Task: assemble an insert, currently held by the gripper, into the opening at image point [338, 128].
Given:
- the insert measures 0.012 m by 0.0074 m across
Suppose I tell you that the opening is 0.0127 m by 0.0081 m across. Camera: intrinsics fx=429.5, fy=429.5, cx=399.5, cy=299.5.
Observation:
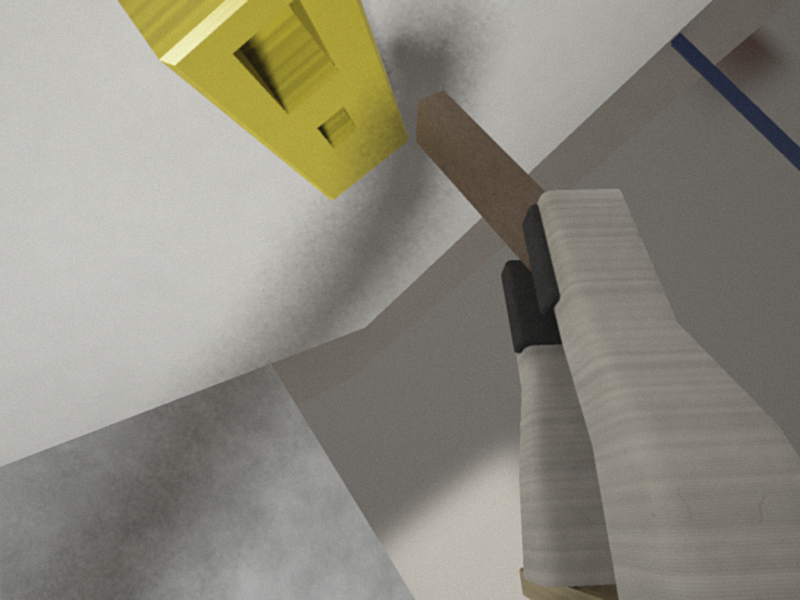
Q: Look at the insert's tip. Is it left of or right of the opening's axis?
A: right

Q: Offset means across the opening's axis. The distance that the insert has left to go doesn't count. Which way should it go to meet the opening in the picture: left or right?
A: Left

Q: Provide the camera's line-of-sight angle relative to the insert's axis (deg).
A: 51°

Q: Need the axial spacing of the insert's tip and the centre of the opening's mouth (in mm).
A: 10.4 mm

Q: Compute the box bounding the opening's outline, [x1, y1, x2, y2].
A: [316, 106, 357, 148]

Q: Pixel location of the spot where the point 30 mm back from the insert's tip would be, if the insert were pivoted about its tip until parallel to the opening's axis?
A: x=502, y=210

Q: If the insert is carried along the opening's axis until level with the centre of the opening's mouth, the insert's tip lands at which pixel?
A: x=404, y=85

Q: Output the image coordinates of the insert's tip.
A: x=429, y=116

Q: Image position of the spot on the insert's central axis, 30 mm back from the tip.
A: x=503, y=196

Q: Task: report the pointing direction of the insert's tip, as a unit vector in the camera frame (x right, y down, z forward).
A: [-0.52, -0.76, 0.39]

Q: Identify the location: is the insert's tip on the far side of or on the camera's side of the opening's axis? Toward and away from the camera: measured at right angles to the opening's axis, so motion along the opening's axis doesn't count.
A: far side

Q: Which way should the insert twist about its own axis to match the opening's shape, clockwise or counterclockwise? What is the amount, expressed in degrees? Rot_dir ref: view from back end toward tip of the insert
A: counterclockwise, 23°

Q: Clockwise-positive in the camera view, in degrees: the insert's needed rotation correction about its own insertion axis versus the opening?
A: -23°

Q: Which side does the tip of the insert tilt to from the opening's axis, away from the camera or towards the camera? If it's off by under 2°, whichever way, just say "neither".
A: away

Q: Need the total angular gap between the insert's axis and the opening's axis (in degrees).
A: 16°
